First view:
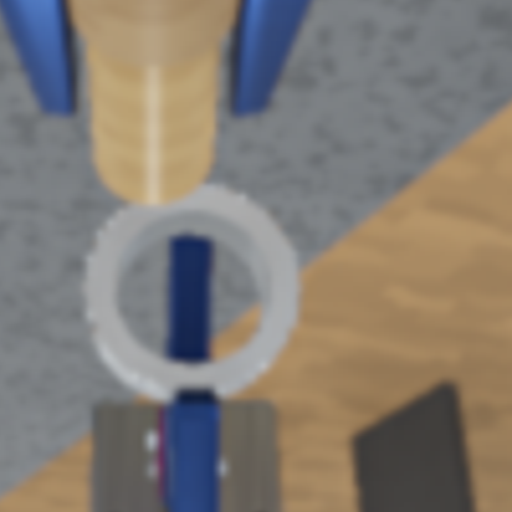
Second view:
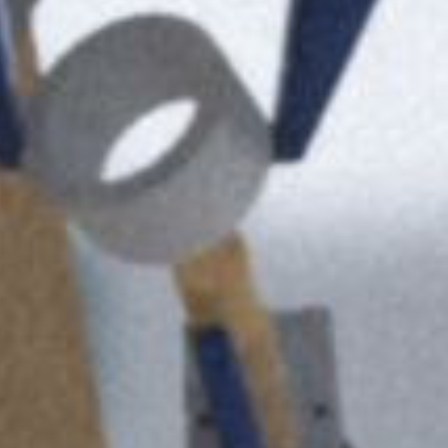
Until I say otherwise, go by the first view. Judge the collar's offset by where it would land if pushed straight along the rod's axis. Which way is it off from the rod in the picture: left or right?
Right
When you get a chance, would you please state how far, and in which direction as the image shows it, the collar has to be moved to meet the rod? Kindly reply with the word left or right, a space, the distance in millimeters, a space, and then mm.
left 6.3 mm
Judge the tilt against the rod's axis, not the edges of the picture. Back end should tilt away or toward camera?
toward
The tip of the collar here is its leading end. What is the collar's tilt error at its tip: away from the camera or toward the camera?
The tip is off by 15° toward the camera.
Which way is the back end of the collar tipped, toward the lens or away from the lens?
Away from the lens
